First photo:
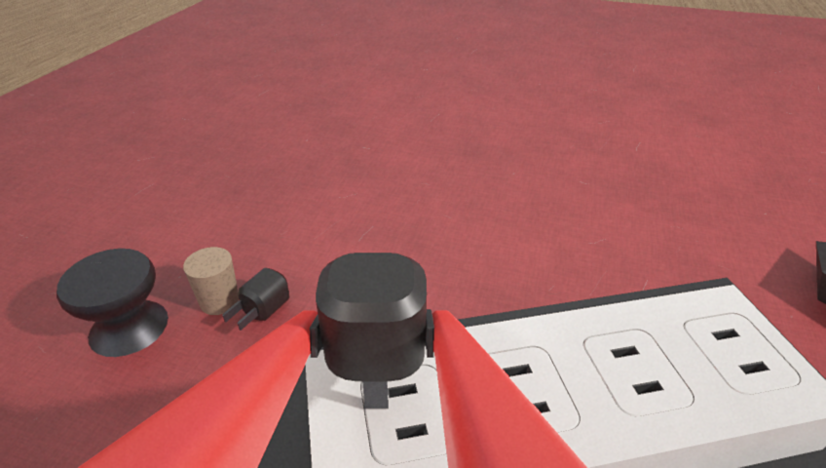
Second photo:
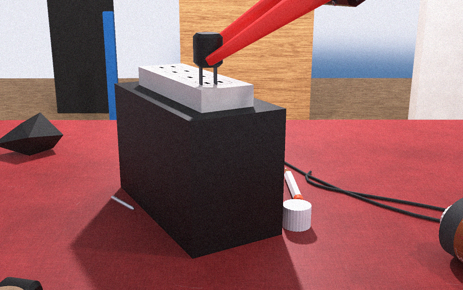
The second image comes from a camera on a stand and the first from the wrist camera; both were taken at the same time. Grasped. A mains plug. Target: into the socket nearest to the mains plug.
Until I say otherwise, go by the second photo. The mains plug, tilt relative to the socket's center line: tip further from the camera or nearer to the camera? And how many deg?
0.0°
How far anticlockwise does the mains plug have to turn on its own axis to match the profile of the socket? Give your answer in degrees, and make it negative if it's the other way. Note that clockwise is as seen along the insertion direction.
+11.5
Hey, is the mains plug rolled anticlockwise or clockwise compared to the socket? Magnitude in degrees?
Clockwise, 11.5°
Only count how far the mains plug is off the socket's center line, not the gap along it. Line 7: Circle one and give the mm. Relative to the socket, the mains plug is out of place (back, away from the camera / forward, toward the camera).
Forward, toward the camera, 9.8 mm
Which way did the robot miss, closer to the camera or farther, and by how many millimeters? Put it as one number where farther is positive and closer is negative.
-9.8 mm
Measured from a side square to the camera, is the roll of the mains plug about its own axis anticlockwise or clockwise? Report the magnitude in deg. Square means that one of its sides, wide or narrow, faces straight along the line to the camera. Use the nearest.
Hard to tell from this view: somewhere between 9.0° anticlockwise and 37.0° anticlockwise. I'd look again from closer, or from another side.
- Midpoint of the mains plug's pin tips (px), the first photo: (377, 387)
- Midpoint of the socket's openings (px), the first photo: (407, 410)
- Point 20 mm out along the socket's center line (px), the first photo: (406, 363)
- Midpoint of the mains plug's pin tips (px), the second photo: (208, 84)
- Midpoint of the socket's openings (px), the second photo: (213, 82)
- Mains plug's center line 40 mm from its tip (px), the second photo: (207, 35)
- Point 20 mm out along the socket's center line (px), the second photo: (213, 59)
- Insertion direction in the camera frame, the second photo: [0.00, 0.96, 0.29]
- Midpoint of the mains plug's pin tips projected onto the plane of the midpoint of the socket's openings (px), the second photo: (208, 84)
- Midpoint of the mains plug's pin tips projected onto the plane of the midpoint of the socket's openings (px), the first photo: (377, 387)
